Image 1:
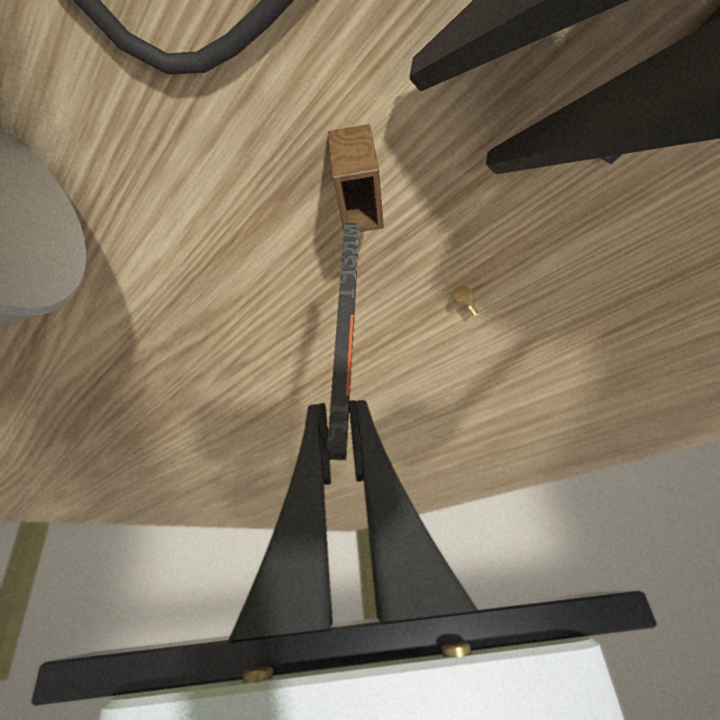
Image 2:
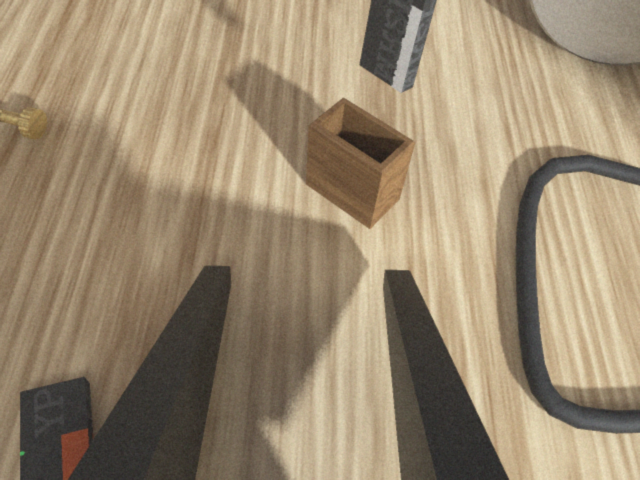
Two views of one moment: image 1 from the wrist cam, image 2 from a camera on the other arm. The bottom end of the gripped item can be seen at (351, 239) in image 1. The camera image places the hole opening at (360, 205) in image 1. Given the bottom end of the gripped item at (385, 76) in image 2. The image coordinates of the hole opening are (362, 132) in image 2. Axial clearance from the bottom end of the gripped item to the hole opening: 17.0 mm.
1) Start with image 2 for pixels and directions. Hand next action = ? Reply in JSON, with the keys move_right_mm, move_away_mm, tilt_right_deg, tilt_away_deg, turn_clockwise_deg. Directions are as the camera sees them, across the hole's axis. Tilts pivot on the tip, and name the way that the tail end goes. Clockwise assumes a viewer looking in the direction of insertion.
{"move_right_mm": -3.5, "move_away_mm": -3.2, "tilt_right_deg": -2, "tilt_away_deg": -9, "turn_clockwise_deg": -8}
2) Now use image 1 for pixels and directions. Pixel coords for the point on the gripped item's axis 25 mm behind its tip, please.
(347, 303)
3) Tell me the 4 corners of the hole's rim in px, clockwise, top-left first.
(340, 181), (373, 175), (378, 225), (349, 230)
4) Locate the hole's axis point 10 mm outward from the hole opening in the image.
(363, 225)
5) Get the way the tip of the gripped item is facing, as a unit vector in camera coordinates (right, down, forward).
[0.04, -0.89, 0.46]
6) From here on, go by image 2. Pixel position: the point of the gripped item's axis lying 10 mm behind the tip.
(394, 38)
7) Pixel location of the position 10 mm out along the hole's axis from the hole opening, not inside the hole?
(366, 104)
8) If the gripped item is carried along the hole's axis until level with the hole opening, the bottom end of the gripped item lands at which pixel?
(376, 126)
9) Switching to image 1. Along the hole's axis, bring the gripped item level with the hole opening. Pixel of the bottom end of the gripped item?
(347, 203)
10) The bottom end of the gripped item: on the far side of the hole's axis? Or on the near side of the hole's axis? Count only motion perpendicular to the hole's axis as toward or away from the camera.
near side
